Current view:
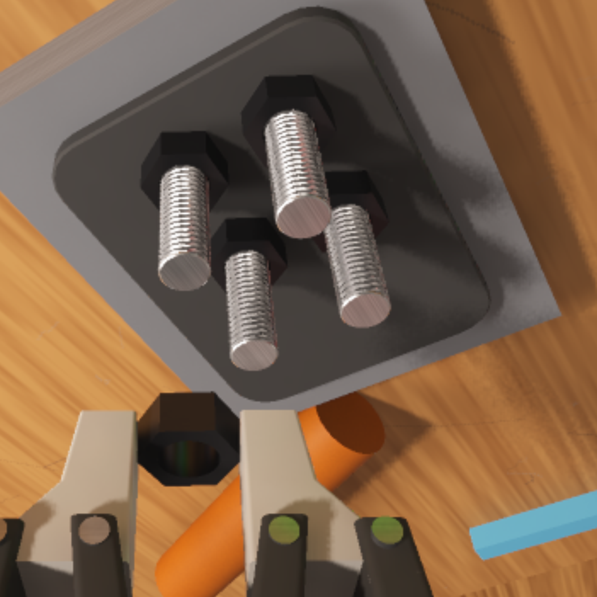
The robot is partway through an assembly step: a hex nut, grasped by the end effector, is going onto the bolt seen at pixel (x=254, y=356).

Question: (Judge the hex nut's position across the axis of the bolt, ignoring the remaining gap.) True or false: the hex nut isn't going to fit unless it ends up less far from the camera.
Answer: False

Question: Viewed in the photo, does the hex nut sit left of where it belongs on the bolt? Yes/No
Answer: Yes

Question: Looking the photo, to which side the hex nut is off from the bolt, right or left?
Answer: Left

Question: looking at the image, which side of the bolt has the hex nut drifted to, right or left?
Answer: left
